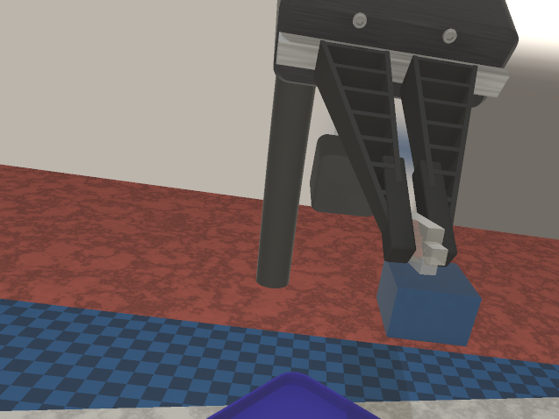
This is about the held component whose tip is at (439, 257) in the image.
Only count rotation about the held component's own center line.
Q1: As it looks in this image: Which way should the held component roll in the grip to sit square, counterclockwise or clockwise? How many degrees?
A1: 1.3° clockwise
